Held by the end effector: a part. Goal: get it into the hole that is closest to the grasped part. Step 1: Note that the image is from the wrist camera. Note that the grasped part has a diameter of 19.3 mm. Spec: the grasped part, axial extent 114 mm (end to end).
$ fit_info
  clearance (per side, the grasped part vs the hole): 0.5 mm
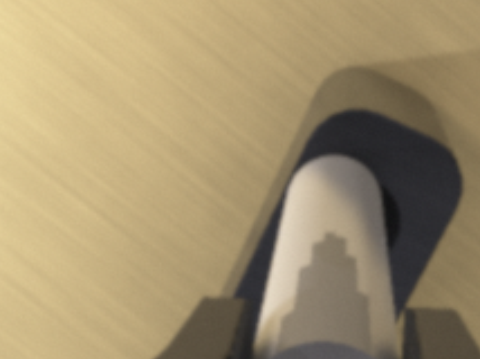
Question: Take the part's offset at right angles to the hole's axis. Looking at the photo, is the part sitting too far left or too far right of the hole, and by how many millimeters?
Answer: Too far left, 3.9 mm
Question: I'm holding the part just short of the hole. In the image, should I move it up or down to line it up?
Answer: down
